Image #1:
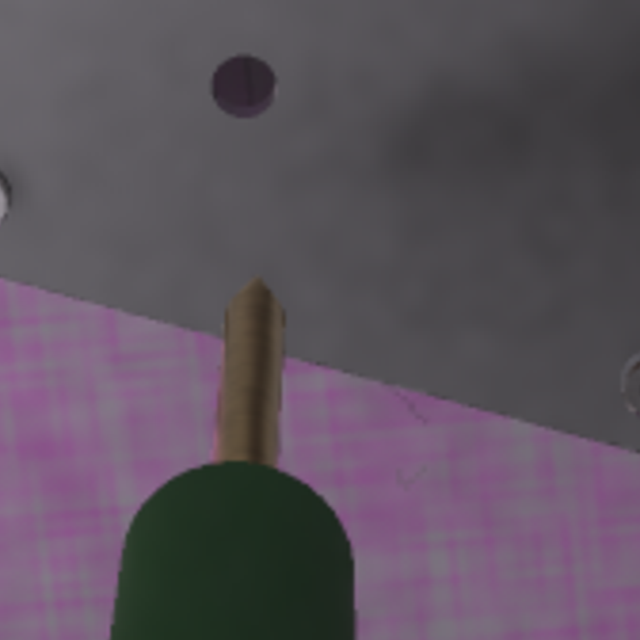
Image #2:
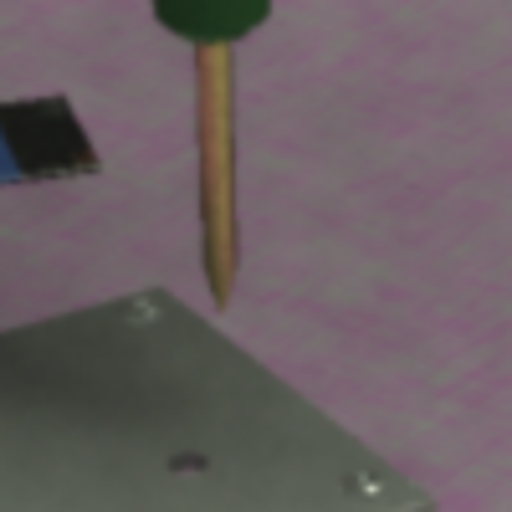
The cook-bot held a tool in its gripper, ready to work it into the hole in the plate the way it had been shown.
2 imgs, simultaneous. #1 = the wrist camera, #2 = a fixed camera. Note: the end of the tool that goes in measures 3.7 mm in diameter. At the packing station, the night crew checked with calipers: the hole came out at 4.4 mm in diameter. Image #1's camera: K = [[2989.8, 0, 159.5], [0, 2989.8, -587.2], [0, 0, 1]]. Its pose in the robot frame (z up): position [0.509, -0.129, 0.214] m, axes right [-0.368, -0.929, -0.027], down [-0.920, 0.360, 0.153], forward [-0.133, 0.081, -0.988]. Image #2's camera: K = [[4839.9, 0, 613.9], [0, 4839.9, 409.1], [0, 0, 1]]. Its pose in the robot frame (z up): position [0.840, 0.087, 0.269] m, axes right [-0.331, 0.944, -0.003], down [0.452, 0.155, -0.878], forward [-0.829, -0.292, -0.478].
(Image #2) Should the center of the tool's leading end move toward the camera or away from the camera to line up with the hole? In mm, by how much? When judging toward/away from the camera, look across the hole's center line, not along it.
Toward, 5.3 mm

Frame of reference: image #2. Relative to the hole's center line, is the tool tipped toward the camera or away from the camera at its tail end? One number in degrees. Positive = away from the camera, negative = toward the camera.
-2

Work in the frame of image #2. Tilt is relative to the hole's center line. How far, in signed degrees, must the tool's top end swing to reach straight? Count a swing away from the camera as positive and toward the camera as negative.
+2°

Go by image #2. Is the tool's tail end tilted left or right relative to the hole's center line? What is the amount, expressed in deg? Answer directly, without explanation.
Right, 1°

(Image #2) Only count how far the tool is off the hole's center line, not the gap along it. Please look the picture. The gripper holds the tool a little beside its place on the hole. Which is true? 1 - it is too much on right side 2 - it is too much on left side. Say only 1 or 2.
1

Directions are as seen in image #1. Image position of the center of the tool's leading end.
(257, 279)

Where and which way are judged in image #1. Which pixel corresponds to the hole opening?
(244, 86)

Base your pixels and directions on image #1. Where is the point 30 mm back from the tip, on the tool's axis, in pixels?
(240, 523)

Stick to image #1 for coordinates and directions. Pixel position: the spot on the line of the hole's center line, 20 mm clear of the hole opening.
(244, 211)

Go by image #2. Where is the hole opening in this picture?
(187, 463)

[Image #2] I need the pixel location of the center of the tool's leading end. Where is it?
(221, 312)

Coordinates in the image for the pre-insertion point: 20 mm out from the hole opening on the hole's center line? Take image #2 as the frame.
(178, 292)

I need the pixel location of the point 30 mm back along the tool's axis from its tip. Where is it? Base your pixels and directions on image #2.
(213, 52)

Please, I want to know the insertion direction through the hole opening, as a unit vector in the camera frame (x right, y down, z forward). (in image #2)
[0.00, 0.88, 0.48]

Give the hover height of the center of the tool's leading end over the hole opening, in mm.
14.8 mm

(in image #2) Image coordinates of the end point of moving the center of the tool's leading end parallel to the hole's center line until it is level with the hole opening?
(227, 437)

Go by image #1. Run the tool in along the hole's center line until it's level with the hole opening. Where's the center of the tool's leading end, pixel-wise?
(256, 183)

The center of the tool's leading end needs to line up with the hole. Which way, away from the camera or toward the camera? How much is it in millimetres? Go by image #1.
Toward, 6.8 mm

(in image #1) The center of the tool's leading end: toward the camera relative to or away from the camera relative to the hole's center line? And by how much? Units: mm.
Away, 6.8 mm

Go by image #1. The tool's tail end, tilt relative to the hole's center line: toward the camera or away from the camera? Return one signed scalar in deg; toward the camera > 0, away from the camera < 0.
1
